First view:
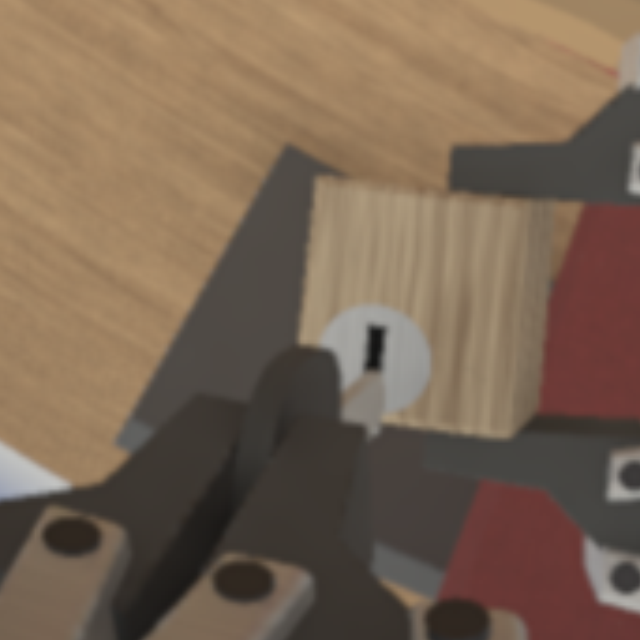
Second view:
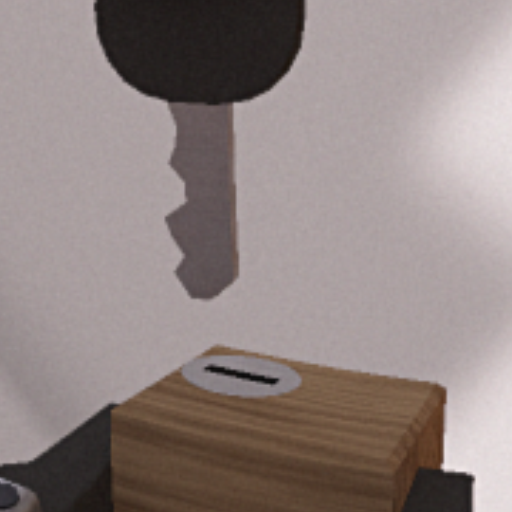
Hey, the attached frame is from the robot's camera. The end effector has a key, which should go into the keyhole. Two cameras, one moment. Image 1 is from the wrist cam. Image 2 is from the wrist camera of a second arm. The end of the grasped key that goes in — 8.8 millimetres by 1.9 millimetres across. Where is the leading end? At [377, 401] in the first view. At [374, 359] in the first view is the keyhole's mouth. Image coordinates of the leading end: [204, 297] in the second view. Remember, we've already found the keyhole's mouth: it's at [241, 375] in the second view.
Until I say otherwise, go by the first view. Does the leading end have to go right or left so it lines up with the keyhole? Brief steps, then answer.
Leading end at [377, 401], keyhole at [374, 359]
Gap along the axis ≈ 10.5 mm
Pushed straight in, it lands at [398, 390]
Its miss has a component of 24.5 px right
Scale that way ≈ 7.73 px/mm
Offset = 24.5 / 7.73 = 3.2 mm
Final answer: Left
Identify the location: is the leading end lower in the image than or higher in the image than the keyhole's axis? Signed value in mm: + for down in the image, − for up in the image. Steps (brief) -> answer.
Leading end at [377, 401], keyhole at [374, 359]
Gap along the axis ≈ 10.5 mm
Pushed straight in, it lands at [398, 390]
Its miss has a component of 28.9 px down in the image
Scale that way ≈ 7.36 px/mm
Offset = 28.9 / 7.36 = 3.9 mm
Final answer: 3.9
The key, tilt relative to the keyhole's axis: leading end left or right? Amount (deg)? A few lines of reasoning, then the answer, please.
Leading end at [377, 401]
10 mm back along its center line: [358, 419]
If it were straight, that would be at [355, 412]
The difference has a component of 2.9 px right
At about 8.72 px/mm, that's 2.9 / 8.72 = 0.3 mm
Its back end leans asin(0.3 / 10) = 2° that way, so its leading end points left
Final answer: Left, 2 degrees
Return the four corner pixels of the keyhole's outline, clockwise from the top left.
[367, 323], [387, 326], [380, 395], [361, 392]
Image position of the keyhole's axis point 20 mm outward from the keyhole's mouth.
[329, 376]
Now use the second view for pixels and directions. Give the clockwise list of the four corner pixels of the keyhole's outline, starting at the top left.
[201, 370], [210, 364], [281, 379], [273, 385]
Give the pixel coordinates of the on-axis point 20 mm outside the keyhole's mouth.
[246, 222]
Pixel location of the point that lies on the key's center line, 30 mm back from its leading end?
[196, 51]
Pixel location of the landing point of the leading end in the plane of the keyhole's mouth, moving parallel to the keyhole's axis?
[202, 377]
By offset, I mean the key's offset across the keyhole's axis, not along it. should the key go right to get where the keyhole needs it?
yes
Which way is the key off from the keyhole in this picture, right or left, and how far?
Left, 4.7 mm
